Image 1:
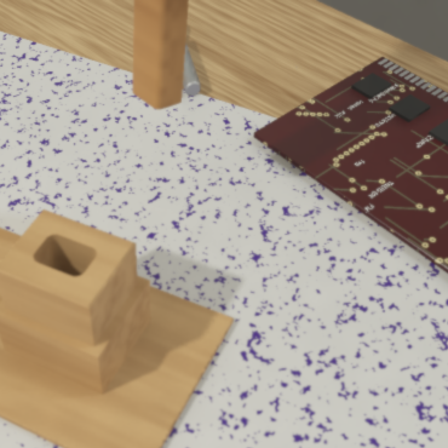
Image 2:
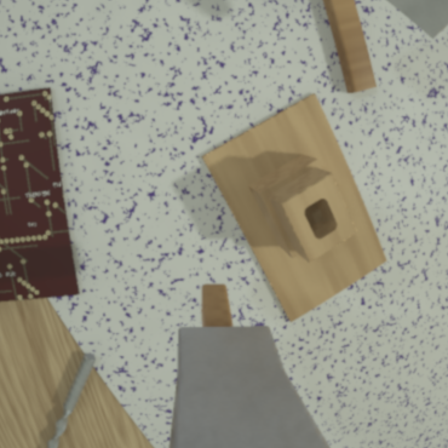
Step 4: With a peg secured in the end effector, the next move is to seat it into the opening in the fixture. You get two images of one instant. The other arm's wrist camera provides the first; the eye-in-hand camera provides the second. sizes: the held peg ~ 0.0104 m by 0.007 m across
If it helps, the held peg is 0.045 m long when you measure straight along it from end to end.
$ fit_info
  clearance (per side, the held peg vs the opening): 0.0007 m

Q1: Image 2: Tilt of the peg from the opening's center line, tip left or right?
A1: Right
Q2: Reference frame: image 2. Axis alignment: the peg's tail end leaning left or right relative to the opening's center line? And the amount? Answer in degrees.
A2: Left, 7°
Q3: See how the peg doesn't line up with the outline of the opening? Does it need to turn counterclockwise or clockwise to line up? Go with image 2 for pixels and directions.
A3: counterclockwise
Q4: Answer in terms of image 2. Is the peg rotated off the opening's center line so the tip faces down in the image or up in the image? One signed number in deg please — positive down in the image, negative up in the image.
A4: -6
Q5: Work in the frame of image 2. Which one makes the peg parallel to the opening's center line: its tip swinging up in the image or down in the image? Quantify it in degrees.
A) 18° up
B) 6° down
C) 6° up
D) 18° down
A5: B
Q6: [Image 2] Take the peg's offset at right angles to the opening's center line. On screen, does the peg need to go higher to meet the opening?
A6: Yes
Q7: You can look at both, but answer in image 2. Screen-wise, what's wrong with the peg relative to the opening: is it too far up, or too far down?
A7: It's too far down on the screen.
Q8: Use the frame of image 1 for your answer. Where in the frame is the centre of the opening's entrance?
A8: (65, 254)
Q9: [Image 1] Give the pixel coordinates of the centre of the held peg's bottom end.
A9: (156, 96)
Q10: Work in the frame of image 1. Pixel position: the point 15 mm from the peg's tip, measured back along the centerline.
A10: (159, 25)
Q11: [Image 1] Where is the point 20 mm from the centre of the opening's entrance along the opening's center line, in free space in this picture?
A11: (52, 179)
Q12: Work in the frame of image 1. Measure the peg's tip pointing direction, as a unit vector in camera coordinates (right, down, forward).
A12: [0.01, 0.68, 0.73]
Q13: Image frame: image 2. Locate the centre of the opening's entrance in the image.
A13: (321, 219)
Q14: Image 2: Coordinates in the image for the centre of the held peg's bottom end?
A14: (213, 299)
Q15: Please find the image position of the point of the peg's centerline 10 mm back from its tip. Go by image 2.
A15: (215, 318)
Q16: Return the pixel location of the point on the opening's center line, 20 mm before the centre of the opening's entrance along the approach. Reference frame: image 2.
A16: (349, 236)
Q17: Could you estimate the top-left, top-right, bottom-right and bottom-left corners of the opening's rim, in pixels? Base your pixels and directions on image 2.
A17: (302, 210), (324, 196), (339, 227), (317, 241)
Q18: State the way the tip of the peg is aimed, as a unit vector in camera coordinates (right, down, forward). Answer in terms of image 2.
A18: [0.00, -0.27, 0.96]
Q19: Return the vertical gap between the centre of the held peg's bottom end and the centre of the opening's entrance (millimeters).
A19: 10.3 mm
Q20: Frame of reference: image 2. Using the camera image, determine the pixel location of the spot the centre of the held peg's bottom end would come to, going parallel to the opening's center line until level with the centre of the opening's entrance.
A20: (207, 286)
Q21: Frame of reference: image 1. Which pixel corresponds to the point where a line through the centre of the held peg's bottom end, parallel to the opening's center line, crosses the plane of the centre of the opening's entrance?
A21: (156, 135)
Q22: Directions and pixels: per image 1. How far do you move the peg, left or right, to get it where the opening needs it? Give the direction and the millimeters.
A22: 21.5 mm left
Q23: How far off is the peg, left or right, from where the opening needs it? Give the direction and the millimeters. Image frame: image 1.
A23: 21.5 mm right
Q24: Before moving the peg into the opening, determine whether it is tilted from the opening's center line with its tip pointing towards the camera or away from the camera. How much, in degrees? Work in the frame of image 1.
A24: Towards, 9°
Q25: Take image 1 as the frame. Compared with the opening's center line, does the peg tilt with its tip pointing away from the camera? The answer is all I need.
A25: No
